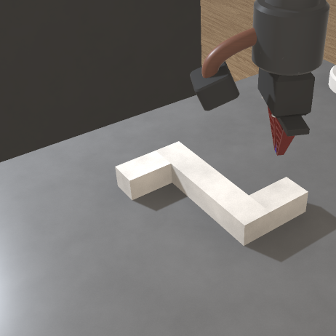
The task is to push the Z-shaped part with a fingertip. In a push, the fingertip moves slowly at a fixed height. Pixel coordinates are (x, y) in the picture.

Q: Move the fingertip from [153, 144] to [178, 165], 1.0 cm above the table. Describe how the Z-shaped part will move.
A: It slides along with almost no turn.
